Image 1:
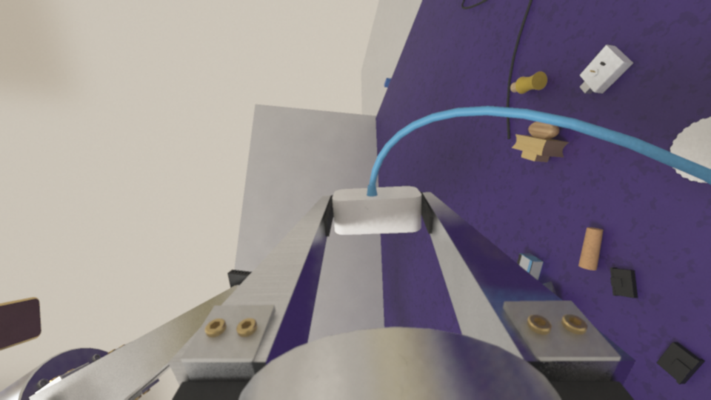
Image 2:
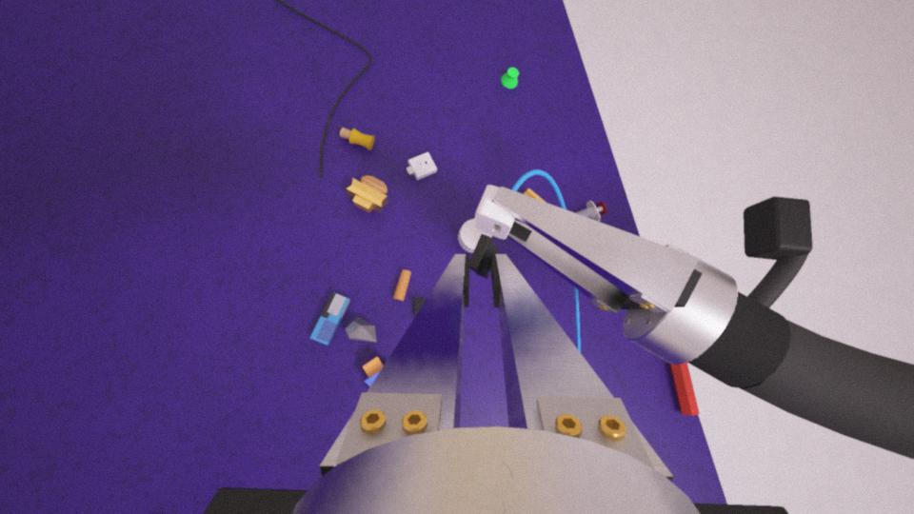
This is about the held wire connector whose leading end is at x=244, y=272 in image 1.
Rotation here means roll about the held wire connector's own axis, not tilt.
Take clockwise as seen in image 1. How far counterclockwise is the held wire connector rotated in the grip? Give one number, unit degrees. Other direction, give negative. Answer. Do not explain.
-14

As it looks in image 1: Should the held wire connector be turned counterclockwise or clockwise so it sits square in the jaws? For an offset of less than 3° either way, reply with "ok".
counterclockwise
